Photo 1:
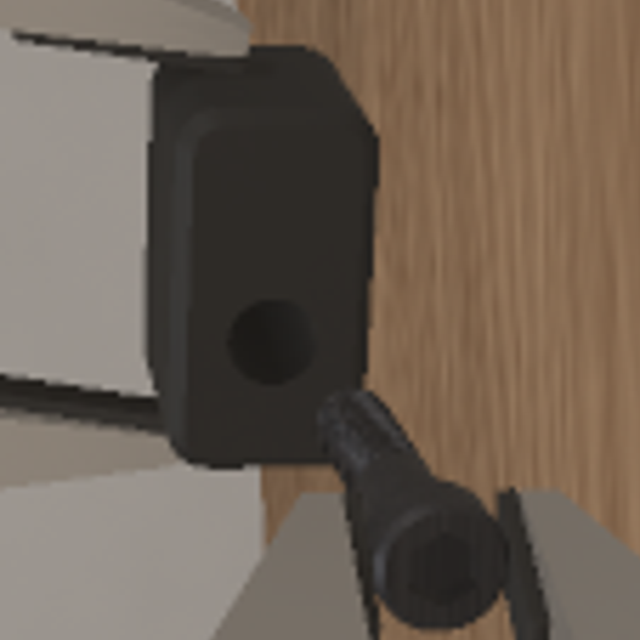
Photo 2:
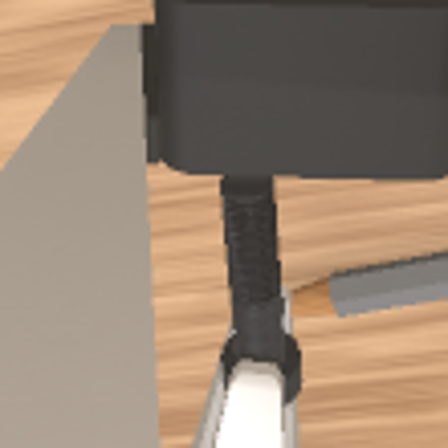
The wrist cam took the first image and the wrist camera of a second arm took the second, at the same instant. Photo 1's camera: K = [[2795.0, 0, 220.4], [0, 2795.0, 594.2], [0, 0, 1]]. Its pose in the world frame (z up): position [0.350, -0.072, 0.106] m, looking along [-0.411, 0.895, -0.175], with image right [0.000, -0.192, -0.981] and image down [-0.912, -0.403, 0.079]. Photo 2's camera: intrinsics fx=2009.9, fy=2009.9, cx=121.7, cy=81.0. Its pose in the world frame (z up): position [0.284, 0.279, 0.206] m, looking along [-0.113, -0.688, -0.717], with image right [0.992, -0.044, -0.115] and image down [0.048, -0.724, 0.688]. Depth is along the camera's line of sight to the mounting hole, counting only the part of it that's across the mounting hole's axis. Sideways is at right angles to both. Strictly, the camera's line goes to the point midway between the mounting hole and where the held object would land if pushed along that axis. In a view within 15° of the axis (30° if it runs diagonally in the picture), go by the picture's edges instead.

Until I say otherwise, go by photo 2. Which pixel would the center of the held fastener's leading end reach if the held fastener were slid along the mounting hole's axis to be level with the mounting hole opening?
[247, 101]
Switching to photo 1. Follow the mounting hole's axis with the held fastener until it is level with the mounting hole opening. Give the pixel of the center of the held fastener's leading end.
[330, 374]
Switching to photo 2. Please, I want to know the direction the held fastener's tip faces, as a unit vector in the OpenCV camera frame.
[-0.10, -0.76, -0.64]
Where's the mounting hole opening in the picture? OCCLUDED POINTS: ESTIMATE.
[273, 132]
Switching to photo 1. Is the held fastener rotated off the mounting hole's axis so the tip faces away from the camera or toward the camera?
Away
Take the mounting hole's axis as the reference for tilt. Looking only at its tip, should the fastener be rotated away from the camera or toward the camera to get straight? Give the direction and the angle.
Toward the camera, 3°
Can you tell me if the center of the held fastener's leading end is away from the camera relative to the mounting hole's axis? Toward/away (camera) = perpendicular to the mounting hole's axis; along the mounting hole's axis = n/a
Yes
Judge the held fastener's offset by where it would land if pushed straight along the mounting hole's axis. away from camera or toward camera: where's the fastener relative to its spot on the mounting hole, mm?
away from camera, 4.5 mm
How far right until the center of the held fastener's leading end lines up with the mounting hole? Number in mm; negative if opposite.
-3.2
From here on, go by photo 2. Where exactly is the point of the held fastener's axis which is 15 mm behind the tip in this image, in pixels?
[254, 278]
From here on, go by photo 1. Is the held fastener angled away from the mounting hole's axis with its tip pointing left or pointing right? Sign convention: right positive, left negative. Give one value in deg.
-3
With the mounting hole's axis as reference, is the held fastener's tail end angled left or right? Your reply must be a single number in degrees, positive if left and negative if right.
-3
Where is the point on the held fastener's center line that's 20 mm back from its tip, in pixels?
[404, 507]
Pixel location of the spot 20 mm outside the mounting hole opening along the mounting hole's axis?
[308, 431]
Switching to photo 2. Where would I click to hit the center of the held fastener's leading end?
[246, 180]
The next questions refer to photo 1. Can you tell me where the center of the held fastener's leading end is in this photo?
[352, 423]
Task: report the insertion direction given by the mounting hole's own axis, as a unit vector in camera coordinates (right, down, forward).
[-0.12, -0.41, 0.91]
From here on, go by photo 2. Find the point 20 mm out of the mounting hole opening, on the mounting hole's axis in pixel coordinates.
[270, 273]
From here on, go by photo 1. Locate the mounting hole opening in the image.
[272, 342]
